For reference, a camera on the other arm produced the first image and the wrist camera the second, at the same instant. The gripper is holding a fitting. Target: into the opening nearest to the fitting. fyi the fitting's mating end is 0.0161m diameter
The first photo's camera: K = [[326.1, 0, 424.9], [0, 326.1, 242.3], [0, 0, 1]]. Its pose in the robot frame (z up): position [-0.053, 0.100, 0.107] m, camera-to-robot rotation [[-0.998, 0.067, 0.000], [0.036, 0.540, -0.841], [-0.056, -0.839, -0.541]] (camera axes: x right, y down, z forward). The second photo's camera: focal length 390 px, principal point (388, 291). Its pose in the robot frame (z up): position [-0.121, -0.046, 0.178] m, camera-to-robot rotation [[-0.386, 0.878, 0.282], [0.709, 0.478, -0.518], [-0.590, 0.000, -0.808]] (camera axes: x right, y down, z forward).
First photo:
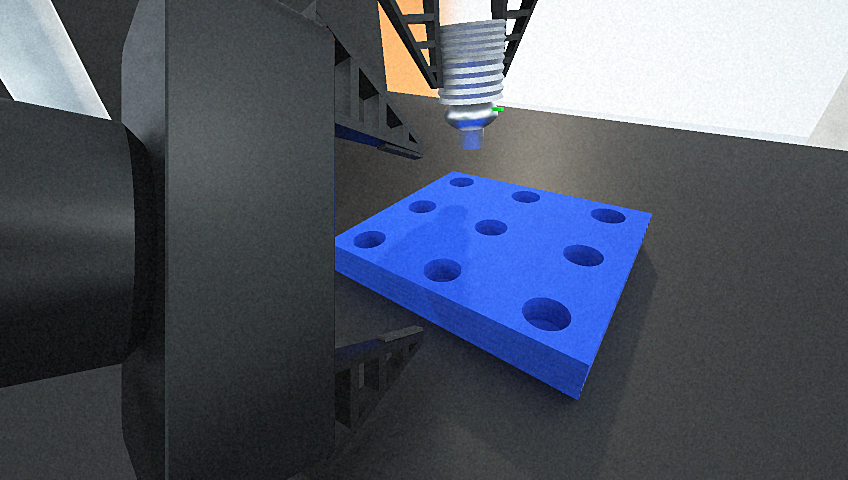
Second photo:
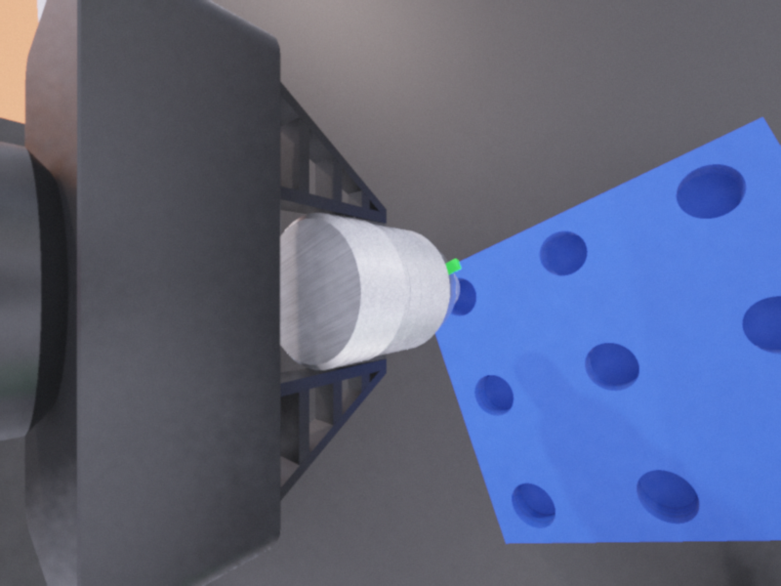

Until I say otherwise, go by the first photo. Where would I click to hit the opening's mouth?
(461, 181)
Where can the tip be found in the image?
(471, 146)
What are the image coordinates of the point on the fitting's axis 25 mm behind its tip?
(470, 105)
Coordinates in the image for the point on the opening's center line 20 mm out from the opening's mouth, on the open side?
(461, 153)
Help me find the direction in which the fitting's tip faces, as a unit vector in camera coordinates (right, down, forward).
[0.09, 0.85, 0.52]
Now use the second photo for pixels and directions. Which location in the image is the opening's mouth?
(458, 297)
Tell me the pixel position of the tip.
(442, 288)
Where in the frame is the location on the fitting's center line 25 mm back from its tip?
(403, 289)
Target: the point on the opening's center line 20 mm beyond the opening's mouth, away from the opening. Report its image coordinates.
(436, 297)
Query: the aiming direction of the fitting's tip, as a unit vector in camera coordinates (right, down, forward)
[0.62, -0.02, 0.78]
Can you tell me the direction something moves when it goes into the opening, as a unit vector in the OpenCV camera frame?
[0.59, 0.00, 0.81]
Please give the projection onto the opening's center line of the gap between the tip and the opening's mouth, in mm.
25.2
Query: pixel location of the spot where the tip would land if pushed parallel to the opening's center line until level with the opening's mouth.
(469, 289)
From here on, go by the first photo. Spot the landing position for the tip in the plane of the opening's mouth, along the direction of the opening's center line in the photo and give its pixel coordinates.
(470, 183)
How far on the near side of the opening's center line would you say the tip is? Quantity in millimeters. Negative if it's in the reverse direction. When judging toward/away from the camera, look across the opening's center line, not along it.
2.1
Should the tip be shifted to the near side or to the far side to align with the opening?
far side
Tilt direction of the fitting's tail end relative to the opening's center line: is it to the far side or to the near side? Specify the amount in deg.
1 degree to the far side
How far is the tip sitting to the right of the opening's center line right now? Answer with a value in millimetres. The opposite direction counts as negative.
6.0
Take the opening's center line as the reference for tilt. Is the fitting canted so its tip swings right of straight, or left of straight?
Right
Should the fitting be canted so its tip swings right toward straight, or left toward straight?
Left
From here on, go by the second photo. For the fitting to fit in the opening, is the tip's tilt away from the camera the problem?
No
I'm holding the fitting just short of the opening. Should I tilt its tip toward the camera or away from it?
Away from the camera.
